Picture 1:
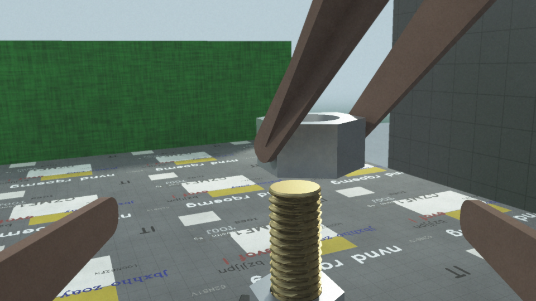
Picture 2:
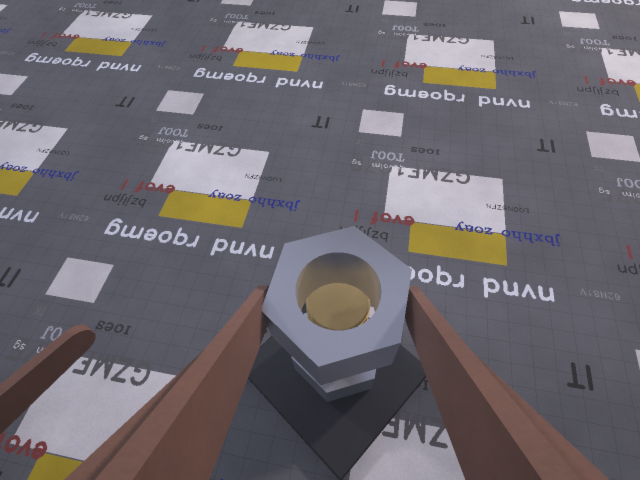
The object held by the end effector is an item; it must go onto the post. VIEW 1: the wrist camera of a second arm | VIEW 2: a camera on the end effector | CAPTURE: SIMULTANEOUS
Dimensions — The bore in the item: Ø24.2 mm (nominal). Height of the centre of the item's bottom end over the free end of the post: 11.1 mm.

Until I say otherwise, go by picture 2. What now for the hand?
Shift the item 11 mm away from the viewer. Then push it straight on.
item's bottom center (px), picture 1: (310, 166)
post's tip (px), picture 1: (294, 186)
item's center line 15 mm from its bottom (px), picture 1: (309, 130)
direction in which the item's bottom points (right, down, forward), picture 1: [0.02, 0.98, 0.20]
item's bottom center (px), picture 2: (337, 316)
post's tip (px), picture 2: (338, 300)
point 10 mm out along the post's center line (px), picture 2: (338, 288)
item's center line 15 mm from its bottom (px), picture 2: (338, 297)
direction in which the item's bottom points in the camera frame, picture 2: [0.04, 0.54, 0.84]
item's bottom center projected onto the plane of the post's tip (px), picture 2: (337, 328)
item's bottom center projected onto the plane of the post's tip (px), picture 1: (310, 192)
